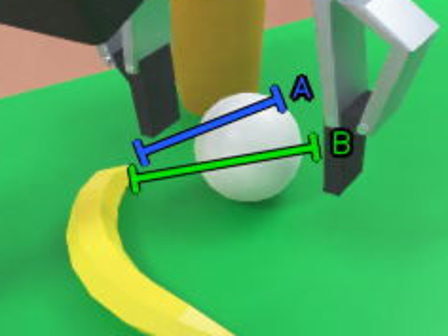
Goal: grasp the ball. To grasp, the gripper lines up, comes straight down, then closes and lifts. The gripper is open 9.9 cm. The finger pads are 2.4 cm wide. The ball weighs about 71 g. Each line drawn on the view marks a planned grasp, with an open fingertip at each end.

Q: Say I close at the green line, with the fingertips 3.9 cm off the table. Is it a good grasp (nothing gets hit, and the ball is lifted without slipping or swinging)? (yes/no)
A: no
